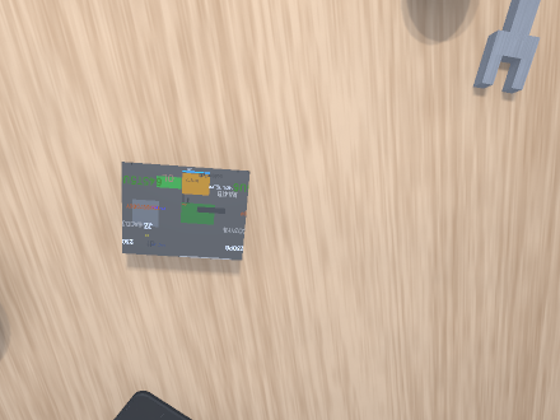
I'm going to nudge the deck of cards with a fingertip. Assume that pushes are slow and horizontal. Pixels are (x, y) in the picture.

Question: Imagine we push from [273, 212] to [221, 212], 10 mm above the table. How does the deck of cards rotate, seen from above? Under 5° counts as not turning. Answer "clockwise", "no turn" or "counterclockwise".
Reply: no turn

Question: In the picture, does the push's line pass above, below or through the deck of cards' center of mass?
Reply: Through it

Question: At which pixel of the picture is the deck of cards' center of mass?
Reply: [185, 212]

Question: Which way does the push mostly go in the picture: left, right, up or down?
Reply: left
